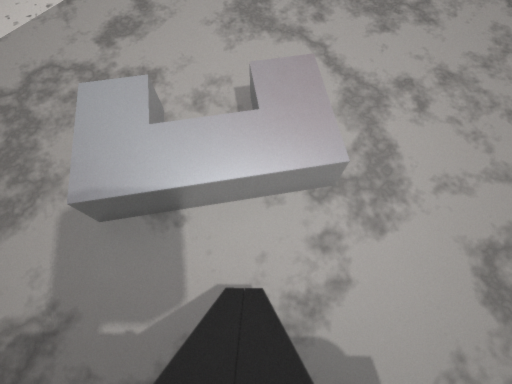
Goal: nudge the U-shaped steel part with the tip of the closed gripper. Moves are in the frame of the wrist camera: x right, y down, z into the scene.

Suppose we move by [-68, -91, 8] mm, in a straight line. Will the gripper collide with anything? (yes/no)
yes

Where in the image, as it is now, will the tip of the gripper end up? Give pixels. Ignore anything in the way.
[60, 43]

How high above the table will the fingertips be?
35 mm

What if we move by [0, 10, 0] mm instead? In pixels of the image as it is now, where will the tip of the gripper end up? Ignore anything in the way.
[244, 329]

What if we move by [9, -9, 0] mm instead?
[271, 273]
